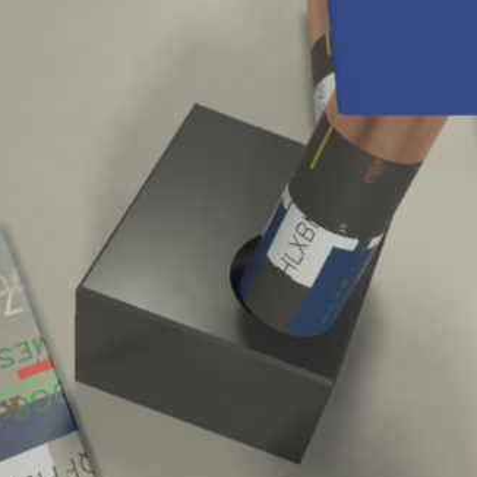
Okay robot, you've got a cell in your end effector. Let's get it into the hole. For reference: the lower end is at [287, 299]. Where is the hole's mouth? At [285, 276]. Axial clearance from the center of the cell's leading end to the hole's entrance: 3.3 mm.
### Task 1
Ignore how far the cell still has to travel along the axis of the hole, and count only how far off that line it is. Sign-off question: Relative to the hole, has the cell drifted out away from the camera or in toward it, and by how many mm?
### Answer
In toward the camera, 7 mm
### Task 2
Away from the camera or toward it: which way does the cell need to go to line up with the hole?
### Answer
away
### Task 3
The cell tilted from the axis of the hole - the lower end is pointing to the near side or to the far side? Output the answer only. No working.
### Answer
near side
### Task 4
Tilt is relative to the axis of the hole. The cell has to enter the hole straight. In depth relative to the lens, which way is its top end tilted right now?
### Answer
Away from the lens
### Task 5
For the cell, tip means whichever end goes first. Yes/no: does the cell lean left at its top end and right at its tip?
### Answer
no
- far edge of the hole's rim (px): [298, 233]
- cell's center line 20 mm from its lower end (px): [332, 214]
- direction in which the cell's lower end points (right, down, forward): [-0.44, 0.81, 0.39]
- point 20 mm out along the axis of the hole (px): [304, 213]
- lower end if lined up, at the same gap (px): [288, 267]
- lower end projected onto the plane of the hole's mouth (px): [284, 309]
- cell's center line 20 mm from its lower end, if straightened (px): [308, 235]
